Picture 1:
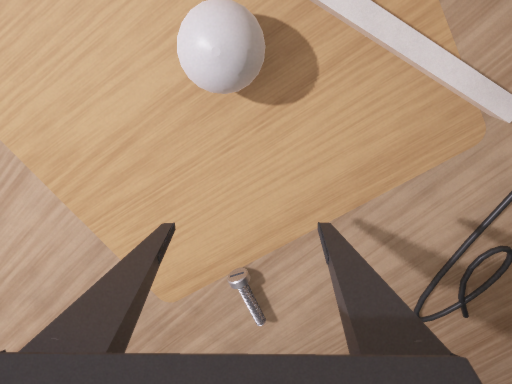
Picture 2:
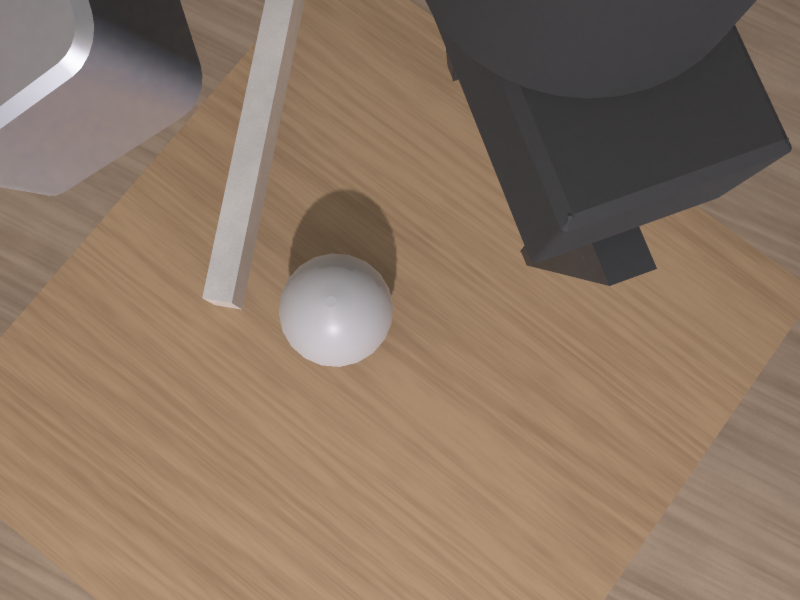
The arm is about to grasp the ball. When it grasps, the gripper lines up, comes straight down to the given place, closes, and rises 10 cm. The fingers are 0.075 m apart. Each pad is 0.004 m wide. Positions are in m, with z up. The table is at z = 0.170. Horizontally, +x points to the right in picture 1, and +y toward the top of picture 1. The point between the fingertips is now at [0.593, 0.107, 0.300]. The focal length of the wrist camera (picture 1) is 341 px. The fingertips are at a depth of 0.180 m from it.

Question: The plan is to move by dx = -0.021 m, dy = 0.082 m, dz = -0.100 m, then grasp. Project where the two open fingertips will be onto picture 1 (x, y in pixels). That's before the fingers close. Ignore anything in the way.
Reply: [167, 46] and [276, 44]

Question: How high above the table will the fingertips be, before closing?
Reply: 0.029 m

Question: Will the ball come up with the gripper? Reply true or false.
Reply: true

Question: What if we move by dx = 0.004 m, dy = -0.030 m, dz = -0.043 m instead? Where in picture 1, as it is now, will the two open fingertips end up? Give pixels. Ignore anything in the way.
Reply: [200, 230] and [310, 230]

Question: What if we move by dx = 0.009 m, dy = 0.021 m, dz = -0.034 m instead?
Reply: [200, 165] and [327, 164]

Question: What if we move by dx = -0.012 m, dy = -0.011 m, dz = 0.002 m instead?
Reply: [154, 245] and [293, 245]

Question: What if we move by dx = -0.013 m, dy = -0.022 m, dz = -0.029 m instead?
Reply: [169, 231] and [287, 231]

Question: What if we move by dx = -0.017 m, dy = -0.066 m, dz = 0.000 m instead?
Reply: [158, 316] and [280, 317]

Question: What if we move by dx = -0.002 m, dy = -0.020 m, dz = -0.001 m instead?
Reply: [175, 254] and [310, 254]

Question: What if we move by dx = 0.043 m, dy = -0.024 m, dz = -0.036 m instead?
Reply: [257, 229] and [373, 228]

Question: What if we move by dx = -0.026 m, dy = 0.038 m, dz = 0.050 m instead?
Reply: [56, 206] and [270, 205]
